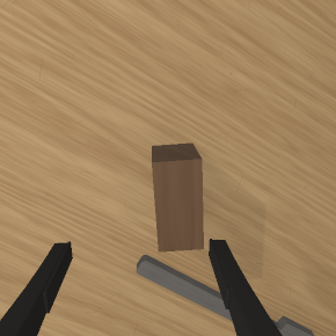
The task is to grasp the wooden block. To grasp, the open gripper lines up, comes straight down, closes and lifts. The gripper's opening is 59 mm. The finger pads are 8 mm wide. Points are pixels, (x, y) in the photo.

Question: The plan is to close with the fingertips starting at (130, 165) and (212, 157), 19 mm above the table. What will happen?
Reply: It's held firmly, and lifts cleanly.
